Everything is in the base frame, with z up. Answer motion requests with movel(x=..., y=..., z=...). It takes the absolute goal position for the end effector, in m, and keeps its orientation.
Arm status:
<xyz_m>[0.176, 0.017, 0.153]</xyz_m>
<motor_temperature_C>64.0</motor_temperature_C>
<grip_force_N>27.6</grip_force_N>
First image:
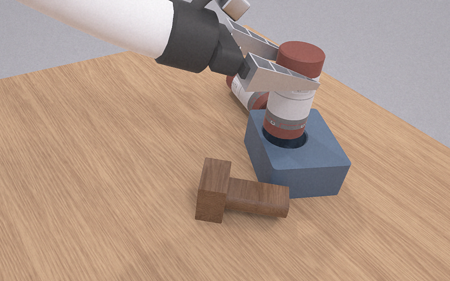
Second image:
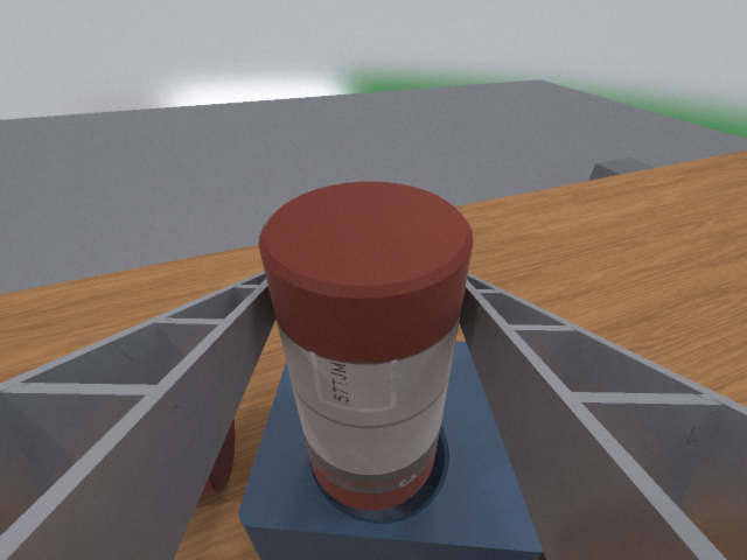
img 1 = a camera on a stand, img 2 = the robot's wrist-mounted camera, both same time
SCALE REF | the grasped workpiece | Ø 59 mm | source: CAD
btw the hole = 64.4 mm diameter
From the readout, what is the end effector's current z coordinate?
0.153 m

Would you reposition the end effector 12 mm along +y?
movel(x=0.176, y=0.029, z=0.153)
